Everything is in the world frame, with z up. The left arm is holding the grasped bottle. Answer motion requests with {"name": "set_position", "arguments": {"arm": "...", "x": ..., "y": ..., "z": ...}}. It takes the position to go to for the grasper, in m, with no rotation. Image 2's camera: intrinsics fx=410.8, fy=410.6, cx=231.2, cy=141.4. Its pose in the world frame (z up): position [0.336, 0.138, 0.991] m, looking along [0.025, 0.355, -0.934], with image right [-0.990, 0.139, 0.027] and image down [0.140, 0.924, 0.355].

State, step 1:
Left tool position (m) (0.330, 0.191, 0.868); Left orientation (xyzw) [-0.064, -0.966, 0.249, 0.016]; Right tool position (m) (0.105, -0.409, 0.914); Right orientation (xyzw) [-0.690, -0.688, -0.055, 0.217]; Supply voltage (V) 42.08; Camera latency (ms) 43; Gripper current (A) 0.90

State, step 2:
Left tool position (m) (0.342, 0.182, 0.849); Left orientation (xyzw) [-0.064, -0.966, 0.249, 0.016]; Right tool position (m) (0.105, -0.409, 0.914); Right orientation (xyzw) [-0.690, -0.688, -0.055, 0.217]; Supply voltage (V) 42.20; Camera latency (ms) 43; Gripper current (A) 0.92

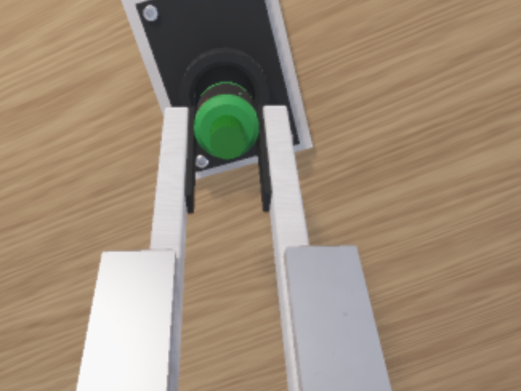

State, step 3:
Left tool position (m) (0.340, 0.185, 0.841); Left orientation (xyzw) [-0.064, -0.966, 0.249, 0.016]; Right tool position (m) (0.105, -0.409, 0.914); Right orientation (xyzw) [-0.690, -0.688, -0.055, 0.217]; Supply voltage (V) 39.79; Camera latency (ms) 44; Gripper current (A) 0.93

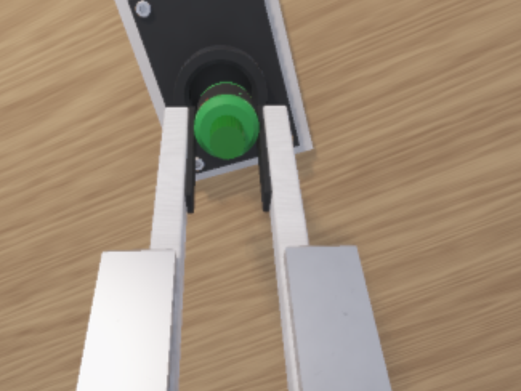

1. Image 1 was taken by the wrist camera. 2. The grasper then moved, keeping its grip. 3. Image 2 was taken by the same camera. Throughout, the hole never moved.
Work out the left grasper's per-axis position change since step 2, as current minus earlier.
(-0.002, 0.003, -0.008)

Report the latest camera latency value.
44 ms
